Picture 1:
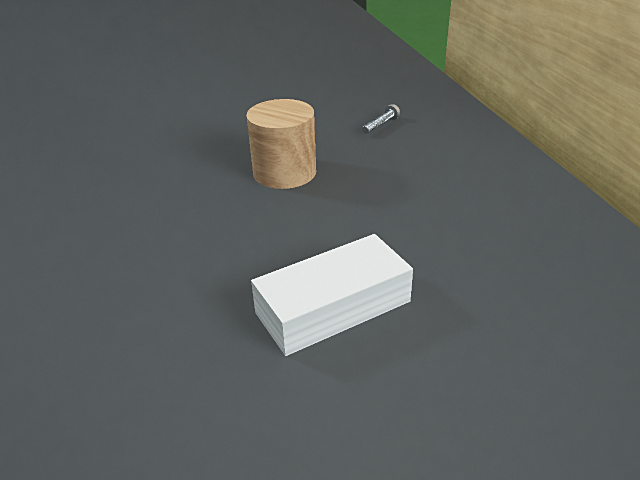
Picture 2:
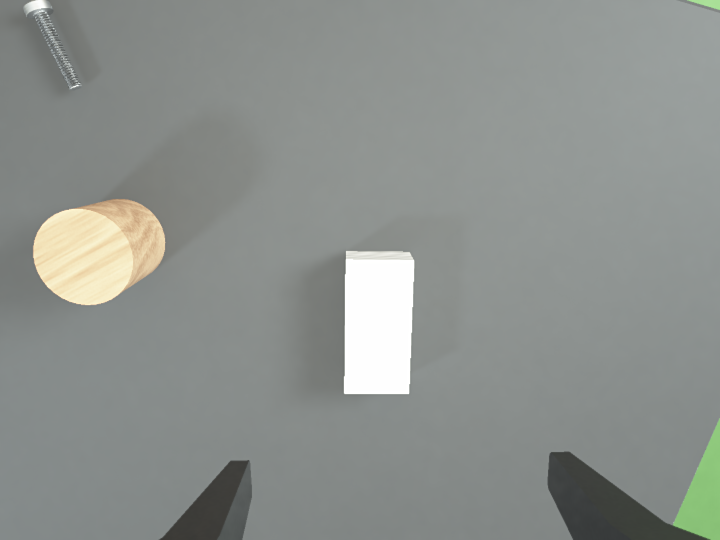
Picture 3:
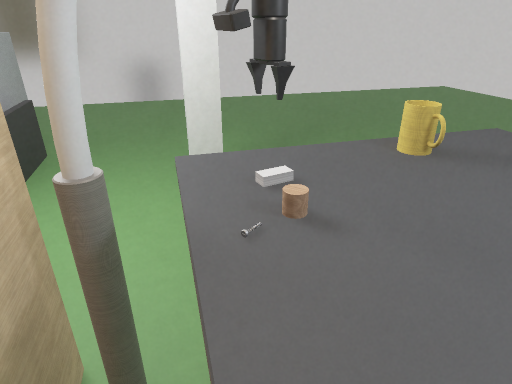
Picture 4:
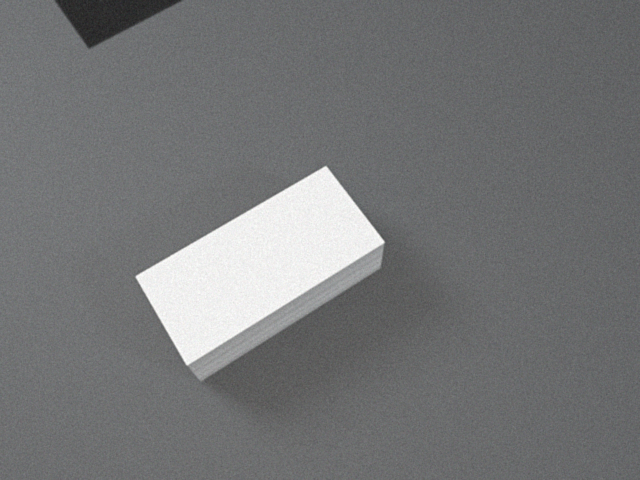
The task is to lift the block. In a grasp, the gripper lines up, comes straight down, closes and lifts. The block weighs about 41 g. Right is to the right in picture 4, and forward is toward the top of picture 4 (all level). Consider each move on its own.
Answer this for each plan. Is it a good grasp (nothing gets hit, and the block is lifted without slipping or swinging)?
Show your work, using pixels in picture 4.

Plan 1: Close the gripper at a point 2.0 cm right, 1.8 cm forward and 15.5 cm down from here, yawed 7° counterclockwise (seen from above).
Open fingertips: [224, 190] and [359, 328]
Their height above the table: 1.1 cm
Way in: clear.
The fingers overlap it by 1.0 cm from their tips.
Width at the pads: 3.3 cm
Once gripped, the pads press on it about 10° from head-on.
Weight: about 41 g
Center of mass: [264, 272], 0.9 cm horizontally from the middle of where it's gripped
The pads can hold that.
Answer: Yes

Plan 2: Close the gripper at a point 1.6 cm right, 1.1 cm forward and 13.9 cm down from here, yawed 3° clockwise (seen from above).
Open fingertips: [217, 175] and [329, 348]
Their height above the table: 2.6 cm
Way in: clear.
Between the pads: nothing. They close 0.6 cm short of it.
Answer: No

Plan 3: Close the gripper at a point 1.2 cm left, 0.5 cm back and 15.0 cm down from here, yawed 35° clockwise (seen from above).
Open fingertips: [167, 435] and [187, 225]
Their height above the table: 1.5 cm
Way in: clear.
The fingers overlap it by 0.6 cm from their tips.
They meet a corner or a slope.
That's too steep for friction to hold.
Answer: No

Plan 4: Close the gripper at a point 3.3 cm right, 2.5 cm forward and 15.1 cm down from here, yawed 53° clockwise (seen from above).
Open fingertips: [295, 325] and [359, 148]
Their height above the table: 1.4 cm
Way in: clear.
The fingers overlap it by 0.7 cm from their tips.
They meet a corner or a slope.
That's too steep for friction to hold.
Answer: No

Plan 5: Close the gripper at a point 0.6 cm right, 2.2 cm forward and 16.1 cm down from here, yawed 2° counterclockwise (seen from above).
Open fingertips: [194, 184] and [304, 328]
Their height above the table: 0.4 cm
Way in: clear.
The fingers overlap it by 1.7 cm from their tips.
Width at the pads: 3.1 cm
Once gripped, the pads press on it head-on.
Weight: about 41 g
Center of mass: [264, 272], 0.0 cm horizontally from the middle of where it's gripped
The pads can hold that.
Answer: Yes

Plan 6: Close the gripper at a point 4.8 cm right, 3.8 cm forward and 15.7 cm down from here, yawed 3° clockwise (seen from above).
Open fingertips: [322, 134] and [430, 280]
Their height above the table: 0.8 cm
Way in: clear.
Between the pads: nothing. They close 0.4 cm to the side of it.
Answer: No

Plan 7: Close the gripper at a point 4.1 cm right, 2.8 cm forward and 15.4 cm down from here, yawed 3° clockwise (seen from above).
Open fingertips: [300, 153] and [411, 307]
Their height above the table: 1.1 cm
Way in: clear.
The fingers overlap it by 0.9 cm from their tips.
Width at the pads: 3.1 cm
Once gripped, the pads press on it head-on.
Weight: about 41 g
Center of mass: [264, 272], 3.2 cm horizontally from the middle of where it's gripped
The pads can hold that.
Answer: Yes

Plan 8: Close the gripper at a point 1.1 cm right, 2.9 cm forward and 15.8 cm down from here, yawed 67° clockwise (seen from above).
Open fingertips: [203, 308] and [313, 155]
Their height above the table: 0.8 cm
Way in: a finger hits the block at [199, 310].
Answer: No
